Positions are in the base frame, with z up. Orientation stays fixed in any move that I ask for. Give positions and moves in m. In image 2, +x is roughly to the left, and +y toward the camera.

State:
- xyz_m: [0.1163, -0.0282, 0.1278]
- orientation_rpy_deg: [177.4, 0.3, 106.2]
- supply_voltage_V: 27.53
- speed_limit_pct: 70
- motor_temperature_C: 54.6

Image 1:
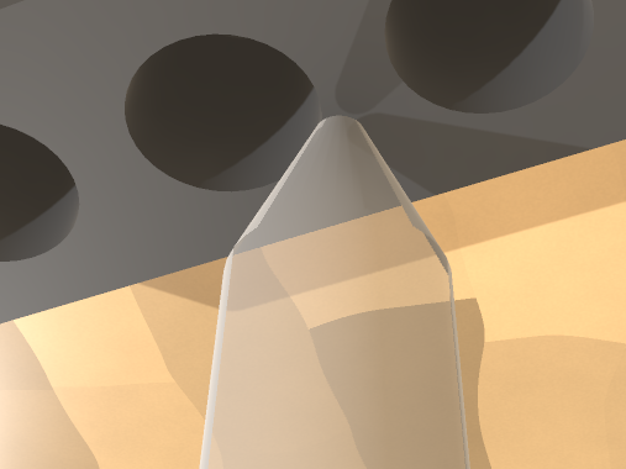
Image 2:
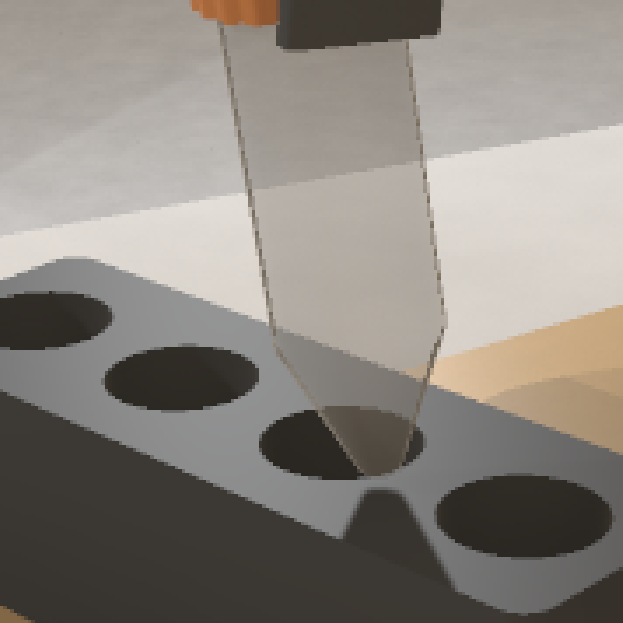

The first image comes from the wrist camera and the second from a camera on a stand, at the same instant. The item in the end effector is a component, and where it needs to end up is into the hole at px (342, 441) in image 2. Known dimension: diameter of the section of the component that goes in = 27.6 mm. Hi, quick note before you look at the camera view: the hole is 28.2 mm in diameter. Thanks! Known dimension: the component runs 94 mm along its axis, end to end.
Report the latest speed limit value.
70%
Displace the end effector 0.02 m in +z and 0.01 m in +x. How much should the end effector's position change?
[0.0100, 0.0000, 0.0200]
